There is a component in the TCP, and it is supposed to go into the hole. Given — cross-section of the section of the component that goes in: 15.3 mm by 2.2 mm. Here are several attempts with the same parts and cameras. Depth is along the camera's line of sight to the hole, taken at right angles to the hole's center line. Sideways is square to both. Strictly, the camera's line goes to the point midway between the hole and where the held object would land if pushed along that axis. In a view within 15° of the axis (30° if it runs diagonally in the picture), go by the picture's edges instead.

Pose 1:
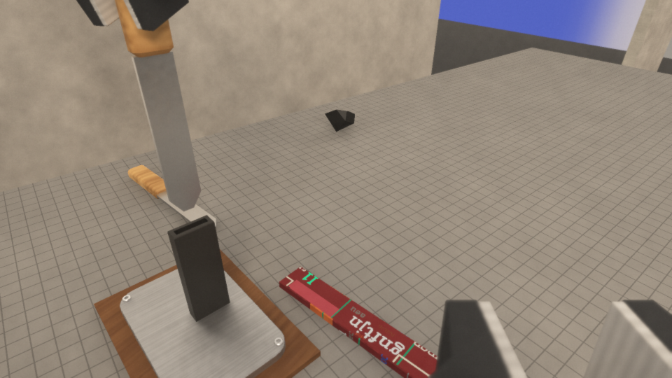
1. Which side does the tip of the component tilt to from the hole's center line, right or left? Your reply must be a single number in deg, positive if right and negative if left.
0
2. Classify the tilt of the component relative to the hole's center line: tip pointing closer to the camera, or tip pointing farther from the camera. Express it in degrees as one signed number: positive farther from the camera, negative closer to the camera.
0
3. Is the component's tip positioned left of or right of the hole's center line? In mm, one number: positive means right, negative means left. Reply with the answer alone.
0.6
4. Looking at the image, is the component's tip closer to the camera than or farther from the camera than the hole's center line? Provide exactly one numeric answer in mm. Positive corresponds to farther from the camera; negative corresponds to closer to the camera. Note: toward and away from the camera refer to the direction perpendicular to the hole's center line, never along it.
0.2
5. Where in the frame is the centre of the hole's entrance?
x=191, y=226

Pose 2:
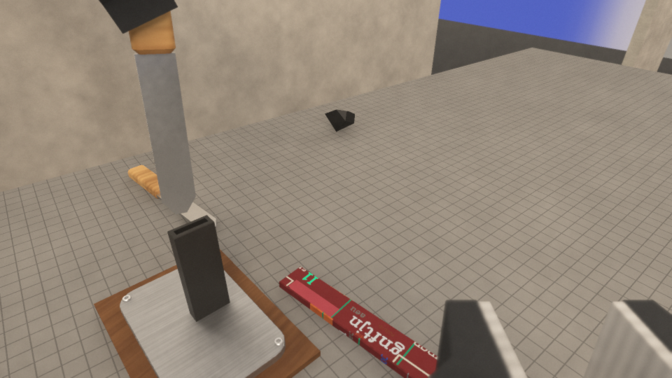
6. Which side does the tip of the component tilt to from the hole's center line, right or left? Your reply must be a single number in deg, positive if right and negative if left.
-4
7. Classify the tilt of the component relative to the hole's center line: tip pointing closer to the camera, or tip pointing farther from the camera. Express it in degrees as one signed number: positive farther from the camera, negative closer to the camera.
-5
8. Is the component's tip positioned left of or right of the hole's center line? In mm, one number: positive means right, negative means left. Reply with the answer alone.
-3.0
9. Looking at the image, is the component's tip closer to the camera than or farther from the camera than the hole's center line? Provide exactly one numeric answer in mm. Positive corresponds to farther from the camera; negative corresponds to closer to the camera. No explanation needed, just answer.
-0.9
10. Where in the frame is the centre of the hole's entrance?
x=191, y=226
